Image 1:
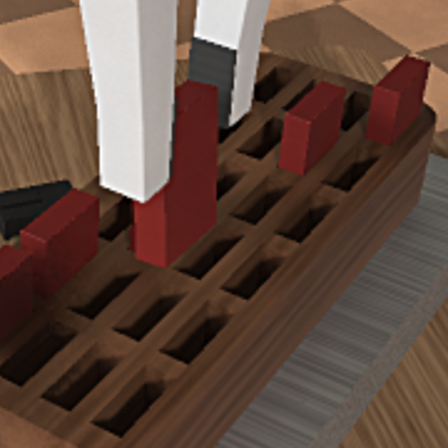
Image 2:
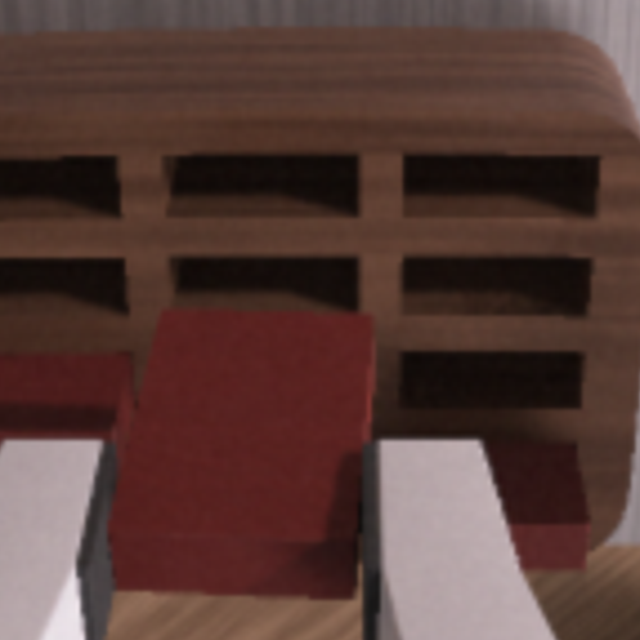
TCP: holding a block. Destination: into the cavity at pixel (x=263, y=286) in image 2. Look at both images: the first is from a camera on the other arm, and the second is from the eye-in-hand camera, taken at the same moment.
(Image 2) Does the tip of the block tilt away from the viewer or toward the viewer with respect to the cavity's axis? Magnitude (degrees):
7° toward
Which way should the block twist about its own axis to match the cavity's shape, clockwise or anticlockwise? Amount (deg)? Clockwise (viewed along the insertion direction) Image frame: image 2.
0°
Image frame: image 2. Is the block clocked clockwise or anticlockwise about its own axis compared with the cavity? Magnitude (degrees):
0°
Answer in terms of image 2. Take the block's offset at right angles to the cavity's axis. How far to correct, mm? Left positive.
1.1 mm
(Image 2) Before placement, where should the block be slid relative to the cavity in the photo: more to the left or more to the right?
It should be slid more to the left.
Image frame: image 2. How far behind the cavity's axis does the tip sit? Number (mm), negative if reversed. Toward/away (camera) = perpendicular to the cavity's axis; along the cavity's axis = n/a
-6.7
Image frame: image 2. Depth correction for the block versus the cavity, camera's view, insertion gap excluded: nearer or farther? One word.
farther
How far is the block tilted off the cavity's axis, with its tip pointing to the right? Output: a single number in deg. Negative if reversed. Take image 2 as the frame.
3
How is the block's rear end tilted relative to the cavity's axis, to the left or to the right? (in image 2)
Left
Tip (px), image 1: (177, 242)
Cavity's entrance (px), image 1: (150, 309)
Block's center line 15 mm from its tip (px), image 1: (176, 182)
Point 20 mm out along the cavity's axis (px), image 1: (154, 242)
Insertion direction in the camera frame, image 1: [0.00, 0.80, 0.60]
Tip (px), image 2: (268, 338)
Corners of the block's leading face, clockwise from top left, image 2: (161, 306), (374, 312), (374, 370), (166, 364)
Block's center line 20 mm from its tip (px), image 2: (248, 464)
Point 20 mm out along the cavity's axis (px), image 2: (255, 372)
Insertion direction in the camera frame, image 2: [0.00, -0.57, 0.82]
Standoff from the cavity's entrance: 24.2 mm
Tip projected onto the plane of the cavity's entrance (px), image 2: (277, 235)
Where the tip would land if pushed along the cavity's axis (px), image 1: (170, 324)
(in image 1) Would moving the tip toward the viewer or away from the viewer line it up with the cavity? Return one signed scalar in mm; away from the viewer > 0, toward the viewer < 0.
4.7
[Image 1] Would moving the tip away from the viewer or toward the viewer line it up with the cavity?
Away
